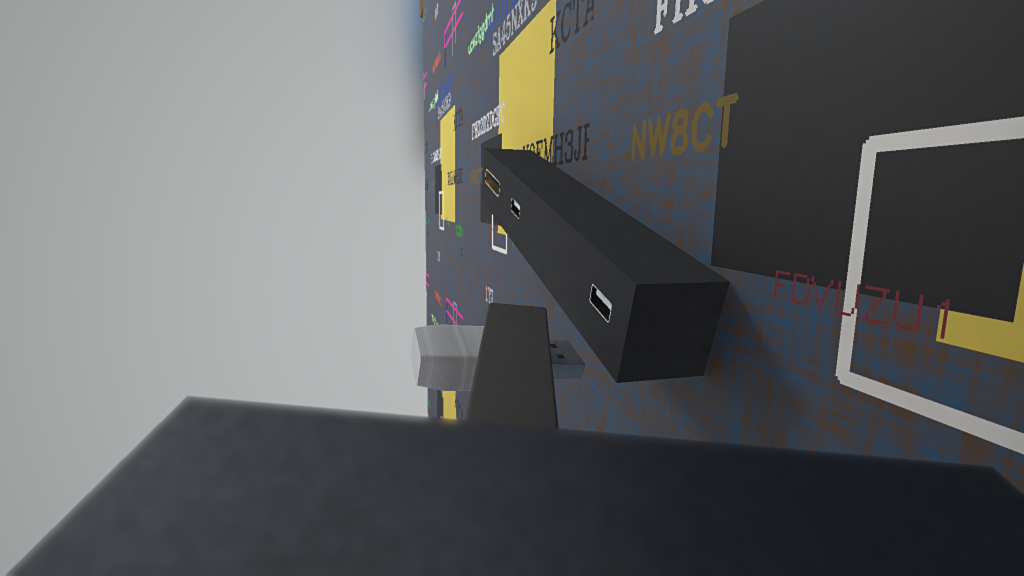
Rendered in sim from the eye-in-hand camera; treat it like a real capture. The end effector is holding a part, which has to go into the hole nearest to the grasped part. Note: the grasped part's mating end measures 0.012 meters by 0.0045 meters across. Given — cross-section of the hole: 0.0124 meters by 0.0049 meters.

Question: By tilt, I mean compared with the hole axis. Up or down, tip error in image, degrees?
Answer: Down 4.9°
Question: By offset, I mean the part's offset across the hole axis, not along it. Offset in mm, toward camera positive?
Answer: -4 mm
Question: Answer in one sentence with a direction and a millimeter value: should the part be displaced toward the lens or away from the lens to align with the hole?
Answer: It should be displaced 4 mm toward the lens.
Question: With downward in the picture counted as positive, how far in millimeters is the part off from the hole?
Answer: +14 mm
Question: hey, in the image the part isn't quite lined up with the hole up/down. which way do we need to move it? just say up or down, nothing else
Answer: up
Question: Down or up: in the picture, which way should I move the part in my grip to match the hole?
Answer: up
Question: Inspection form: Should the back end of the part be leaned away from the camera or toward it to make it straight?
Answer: The back end should be leaned 3.9° away from the camera.
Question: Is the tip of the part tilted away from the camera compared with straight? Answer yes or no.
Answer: yes
